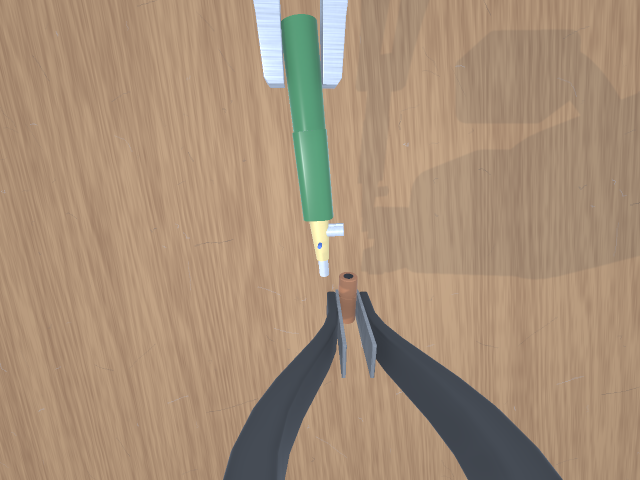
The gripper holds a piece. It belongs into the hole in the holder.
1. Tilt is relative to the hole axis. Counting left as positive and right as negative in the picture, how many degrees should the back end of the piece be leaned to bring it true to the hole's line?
-5°

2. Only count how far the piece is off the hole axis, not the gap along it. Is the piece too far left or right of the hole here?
left

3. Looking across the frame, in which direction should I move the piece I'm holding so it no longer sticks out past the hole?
To the right.

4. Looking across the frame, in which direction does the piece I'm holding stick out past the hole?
To the left.
